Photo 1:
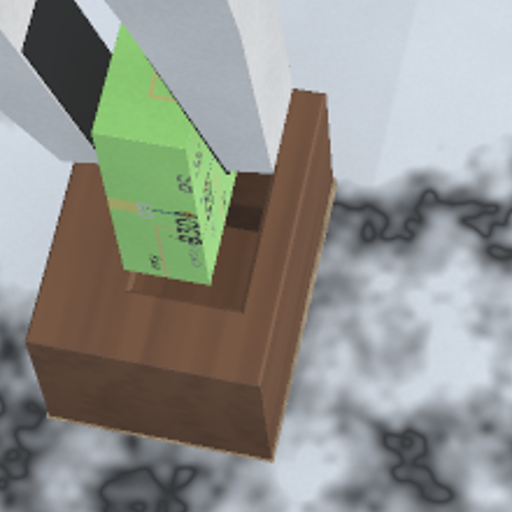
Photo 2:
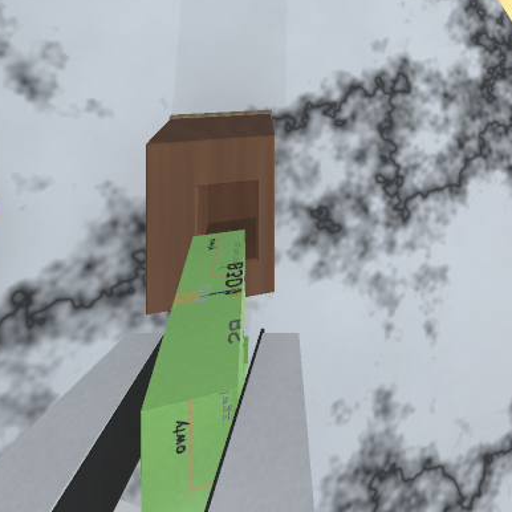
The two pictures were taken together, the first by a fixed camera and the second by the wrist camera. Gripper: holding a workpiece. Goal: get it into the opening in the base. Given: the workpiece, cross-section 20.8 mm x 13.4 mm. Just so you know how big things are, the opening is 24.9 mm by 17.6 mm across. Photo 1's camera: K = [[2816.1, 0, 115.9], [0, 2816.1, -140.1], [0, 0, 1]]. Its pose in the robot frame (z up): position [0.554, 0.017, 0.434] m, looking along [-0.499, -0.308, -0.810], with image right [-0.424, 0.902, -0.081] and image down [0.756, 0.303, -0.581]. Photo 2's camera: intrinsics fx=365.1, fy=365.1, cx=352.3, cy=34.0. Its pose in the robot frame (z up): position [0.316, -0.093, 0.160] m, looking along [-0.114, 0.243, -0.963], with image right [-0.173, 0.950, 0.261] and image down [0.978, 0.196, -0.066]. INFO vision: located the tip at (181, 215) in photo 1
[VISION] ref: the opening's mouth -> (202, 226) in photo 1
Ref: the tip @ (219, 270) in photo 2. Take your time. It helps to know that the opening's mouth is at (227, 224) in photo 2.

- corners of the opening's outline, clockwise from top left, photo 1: (167, 147), (272, 166), (239, 308), (131, 288)
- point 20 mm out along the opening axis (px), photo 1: (193, 173)
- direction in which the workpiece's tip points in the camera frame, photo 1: [0.10, 0.52, 0.85]
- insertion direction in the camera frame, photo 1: [0.10, 0.52, 0.85]
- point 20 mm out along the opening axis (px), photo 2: (222, 263)
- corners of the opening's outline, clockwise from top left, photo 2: (197, 188), (256, 182), (256, 259), (197, 268)
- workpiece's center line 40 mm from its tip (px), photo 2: (198, 418)
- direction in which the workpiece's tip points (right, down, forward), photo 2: [-0.26, 0.00, 0.97]
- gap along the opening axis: 14.7 mm
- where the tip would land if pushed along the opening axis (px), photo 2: (223, 241)
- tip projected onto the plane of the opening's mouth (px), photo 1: (189, 254)
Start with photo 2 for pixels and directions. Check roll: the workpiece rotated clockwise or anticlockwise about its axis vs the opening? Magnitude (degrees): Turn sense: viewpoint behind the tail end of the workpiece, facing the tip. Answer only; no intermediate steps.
0°
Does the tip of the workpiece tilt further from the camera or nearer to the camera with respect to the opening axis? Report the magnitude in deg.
0°
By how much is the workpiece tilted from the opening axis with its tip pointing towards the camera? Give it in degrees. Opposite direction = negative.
0
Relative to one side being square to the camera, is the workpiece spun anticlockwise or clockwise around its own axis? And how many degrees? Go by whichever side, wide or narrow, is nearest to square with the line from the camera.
anticlockwise, 8°
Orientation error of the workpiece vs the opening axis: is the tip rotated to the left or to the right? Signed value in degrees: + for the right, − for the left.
0
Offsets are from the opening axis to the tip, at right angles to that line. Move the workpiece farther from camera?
No
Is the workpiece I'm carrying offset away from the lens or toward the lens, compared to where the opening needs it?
It's offset away from the lens.
